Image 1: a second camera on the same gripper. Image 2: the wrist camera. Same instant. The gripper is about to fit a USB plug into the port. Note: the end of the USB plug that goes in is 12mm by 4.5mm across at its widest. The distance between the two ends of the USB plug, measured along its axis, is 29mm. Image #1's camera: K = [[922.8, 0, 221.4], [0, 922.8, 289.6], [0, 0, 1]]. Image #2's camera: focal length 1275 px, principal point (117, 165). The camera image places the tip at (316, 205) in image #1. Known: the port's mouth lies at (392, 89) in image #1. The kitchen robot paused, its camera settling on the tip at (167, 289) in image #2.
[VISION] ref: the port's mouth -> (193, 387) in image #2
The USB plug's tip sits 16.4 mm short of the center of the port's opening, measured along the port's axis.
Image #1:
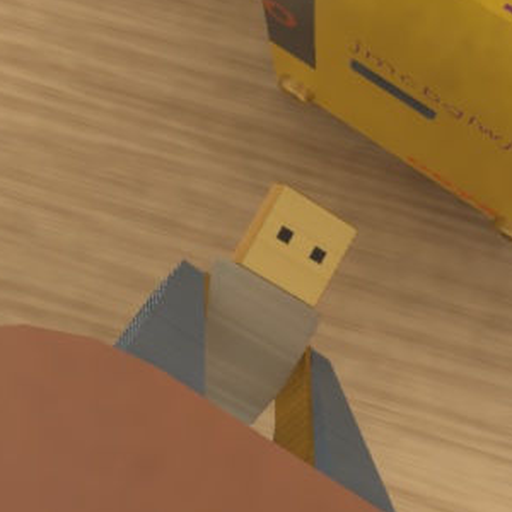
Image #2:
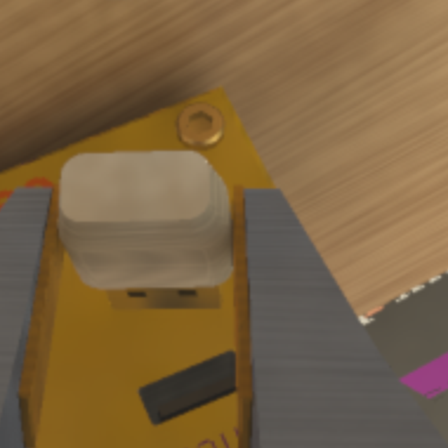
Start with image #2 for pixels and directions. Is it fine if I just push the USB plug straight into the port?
Not yet. Swing the USB plug's back end 3.8° right and 4.2° away from the camera, pivoting on its tip. Roll it 24.1° counterclockwise, as seen from its back end. Move the USB plug 2 mm right and 6 mm towards the camera. Then push it straight in.
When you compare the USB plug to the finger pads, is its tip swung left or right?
Right
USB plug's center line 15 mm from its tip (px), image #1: (260, 305)
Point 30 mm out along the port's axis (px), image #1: (255, 290)
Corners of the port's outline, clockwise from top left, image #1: (350, 56), (437, 113), (432, 121), (349, 67)
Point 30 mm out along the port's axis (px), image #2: (186, 289)
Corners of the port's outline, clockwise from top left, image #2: (136, 388), (233, 348), (251, 385), (152, 427)
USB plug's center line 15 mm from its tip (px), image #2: (152, 242)
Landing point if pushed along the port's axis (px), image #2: (173, 342)
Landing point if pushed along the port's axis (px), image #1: (388, 100)
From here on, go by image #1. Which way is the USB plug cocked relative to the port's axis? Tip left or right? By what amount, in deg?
4.7° left
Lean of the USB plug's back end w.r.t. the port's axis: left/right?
Right
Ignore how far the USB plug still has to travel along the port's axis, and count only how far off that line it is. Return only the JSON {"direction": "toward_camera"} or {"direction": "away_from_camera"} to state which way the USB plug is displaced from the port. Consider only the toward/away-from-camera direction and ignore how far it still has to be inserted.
{"direction": "away_from_camera"}
